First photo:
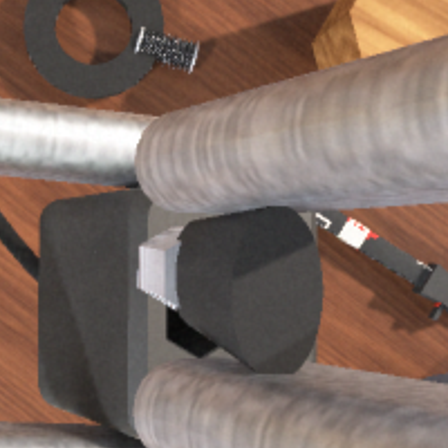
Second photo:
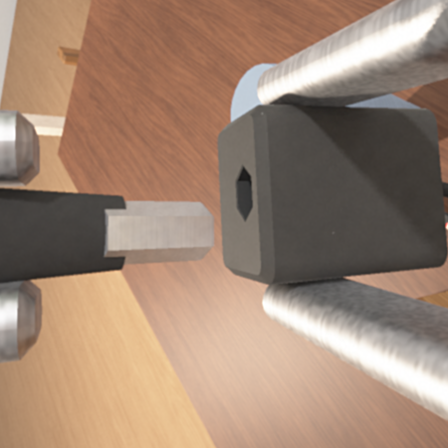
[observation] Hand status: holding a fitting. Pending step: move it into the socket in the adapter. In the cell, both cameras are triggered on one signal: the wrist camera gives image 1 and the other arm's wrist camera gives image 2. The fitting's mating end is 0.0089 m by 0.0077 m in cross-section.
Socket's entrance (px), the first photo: (200, 317)
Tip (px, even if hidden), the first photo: (173, 266)
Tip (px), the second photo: (202, 230)
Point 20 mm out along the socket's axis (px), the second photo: (127, 197)
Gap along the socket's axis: 10 mm
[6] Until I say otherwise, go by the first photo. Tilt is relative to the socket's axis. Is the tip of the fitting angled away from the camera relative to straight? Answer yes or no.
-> yes
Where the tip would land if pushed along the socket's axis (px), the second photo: (261, 227)
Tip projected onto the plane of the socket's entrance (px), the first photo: (137, 266)
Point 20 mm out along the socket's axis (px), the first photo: (287, 327)
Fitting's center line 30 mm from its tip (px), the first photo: (243, 284)
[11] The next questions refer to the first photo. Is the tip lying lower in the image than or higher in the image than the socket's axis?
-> Higher
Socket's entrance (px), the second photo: (243, 193)
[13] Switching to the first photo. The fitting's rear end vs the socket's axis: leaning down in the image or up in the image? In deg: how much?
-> Down, 3.3°
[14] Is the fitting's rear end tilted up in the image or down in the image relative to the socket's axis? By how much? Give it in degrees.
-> Down, 3.3°
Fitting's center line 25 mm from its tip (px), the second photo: (27, 234)
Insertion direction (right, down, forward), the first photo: [-0.35, 0.03, 0.94]
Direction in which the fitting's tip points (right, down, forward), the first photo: [-0.12, -0.01, 0.99]
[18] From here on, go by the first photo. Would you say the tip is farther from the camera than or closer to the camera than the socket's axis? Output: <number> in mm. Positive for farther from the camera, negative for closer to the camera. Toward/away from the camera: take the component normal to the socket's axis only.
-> -8
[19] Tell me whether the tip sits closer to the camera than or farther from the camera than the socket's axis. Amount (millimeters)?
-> Closer, 8 mm
